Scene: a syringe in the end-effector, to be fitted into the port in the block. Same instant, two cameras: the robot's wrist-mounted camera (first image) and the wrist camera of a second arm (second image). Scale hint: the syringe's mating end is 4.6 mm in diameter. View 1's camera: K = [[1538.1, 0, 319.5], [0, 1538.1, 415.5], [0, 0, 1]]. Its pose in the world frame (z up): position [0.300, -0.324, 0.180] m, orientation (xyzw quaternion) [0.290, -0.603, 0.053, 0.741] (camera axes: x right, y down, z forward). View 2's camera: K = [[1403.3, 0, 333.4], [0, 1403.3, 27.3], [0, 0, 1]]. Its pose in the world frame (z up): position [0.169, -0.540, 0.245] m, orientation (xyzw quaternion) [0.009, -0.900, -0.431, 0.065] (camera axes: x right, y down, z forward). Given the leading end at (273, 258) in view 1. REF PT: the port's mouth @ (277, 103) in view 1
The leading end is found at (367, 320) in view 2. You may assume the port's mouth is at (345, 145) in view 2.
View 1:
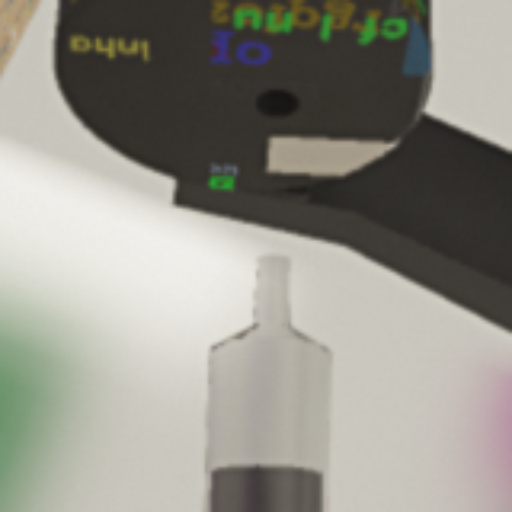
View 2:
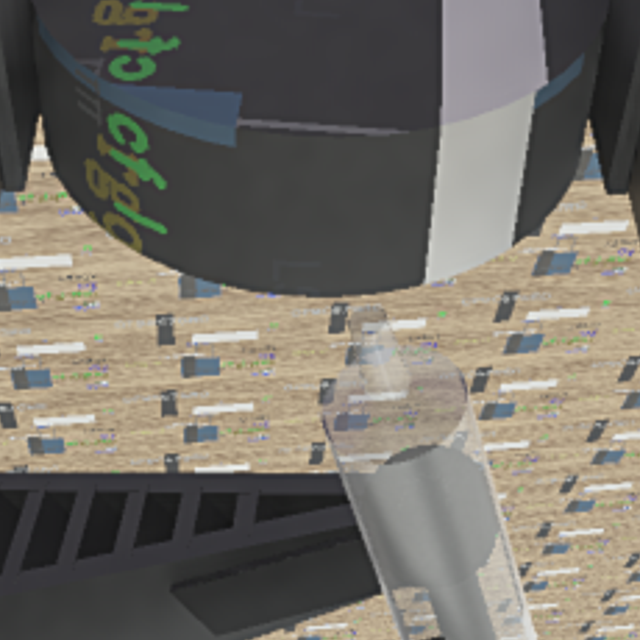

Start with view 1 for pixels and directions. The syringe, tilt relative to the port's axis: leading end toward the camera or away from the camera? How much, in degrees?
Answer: 16 deg toward

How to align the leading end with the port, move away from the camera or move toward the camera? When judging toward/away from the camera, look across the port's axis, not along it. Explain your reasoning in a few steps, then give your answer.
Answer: View 1: leading end at (273, 258), port at (277, 103)
View 2: leading end at (367, 320), port at (345, 145)
Let g be the gap along the axis, d the offset away from view 1's camera, and s the offset to the right in view 1
s ≈ 0.1 mm
In view 1 it looks 17.7 mm out along the axis: 0.79 g + 0.61 d = 17.7
In view 2 it looks 2.9 mm across the axis (right is positive): 1.0 d - 0.06 s = 2.9
Solving: g = 20.2 mm, d = 2.9 mm
So: toward

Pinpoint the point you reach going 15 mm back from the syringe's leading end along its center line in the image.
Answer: (269, 384)

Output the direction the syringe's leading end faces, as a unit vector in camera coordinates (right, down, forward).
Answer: [0.02, -0.98, 0.18]

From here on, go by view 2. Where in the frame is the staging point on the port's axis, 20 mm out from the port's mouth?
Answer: (335, 315)

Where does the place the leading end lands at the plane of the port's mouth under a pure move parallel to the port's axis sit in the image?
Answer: (380, 149)

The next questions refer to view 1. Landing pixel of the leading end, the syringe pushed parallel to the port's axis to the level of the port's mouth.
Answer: (277, 118)

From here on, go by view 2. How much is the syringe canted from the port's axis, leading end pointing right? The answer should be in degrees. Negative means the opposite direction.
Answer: -16

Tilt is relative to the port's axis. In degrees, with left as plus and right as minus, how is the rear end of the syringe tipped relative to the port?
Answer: -16°
